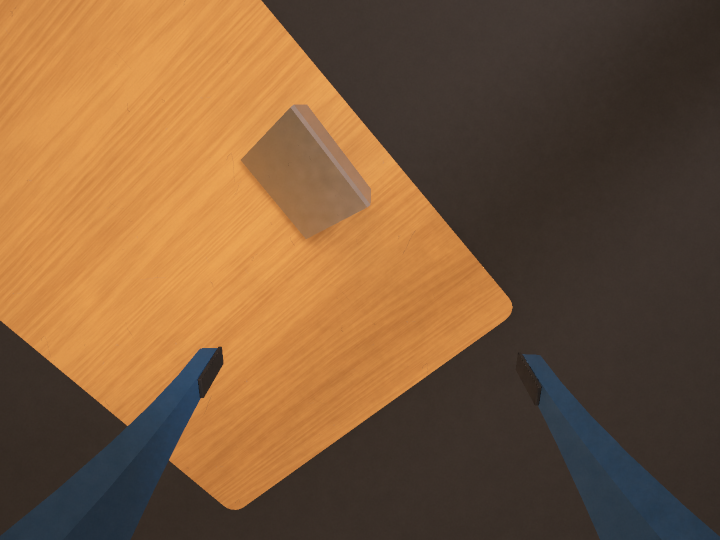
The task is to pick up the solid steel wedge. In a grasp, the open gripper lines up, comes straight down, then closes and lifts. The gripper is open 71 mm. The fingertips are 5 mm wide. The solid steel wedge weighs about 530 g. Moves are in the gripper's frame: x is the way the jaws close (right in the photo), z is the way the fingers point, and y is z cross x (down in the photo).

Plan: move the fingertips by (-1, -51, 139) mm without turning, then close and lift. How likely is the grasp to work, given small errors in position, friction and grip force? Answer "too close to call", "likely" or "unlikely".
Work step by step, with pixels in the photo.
Open fingertips: (297, 119) and (444, 120)
Their height above the table: 28 mm
Way in: a finger hits the solid steel wedge at (291, 115).
Answer: unlikely

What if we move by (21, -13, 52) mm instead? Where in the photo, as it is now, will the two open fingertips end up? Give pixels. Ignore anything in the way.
(326, 245) and (538, 248)

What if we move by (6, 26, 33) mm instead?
(278, 375) and (497, 380)
